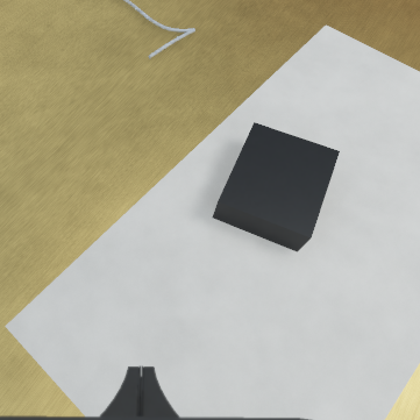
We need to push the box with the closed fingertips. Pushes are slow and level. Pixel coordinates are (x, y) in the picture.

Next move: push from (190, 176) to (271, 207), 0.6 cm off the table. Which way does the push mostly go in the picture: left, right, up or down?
right

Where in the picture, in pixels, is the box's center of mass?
(275, 184)

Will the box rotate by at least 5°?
Yes.
